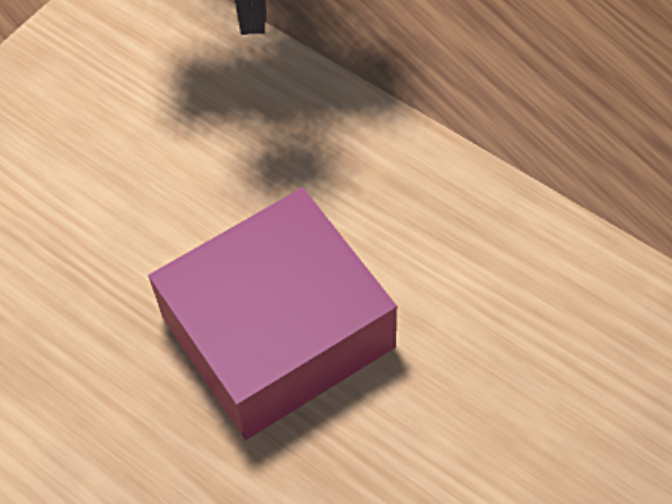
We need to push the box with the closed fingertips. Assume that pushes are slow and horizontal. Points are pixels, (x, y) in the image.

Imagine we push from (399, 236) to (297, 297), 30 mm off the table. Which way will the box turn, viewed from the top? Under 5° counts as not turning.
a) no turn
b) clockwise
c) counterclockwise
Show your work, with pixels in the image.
In the image, it goes mostly left.
The center of mass is at (274, 311).
The push's line passes through the center of mass.
Pushing left, through the center of mass, slides it with almost no turn.
Answer: a
